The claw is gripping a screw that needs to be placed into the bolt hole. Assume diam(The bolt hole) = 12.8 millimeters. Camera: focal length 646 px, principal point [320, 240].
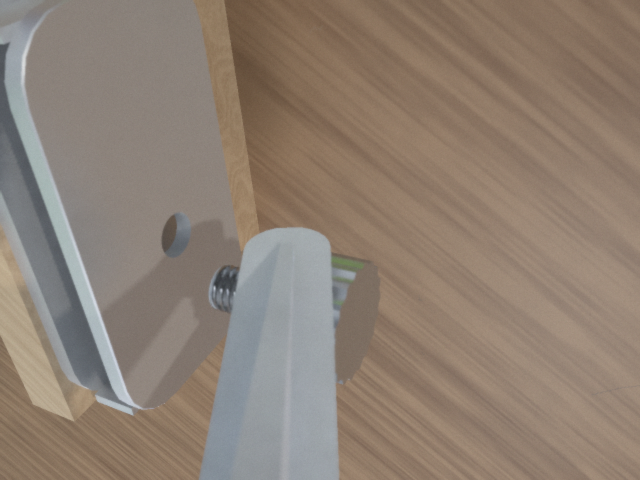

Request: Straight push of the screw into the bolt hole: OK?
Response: No. Shift the screw 10 mm toward the top of the picture and 7 mm further from the camera. Then slide it straight in.
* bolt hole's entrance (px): [176, 235]
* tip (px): [220, 286]
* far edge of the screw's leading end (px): [232, 288]
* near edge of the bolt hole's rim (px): [162, 231]
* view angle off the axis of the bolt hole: 53.8°
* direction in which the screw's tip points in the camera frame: [-0.90, -0.19, 0.38]
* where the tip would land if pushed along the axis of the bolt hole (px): [152, 268]
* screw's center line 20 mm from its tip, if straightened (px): [290, 305]
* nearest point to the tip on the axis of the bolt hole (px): [244, 251]
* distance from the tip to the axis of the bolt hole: 12 mm
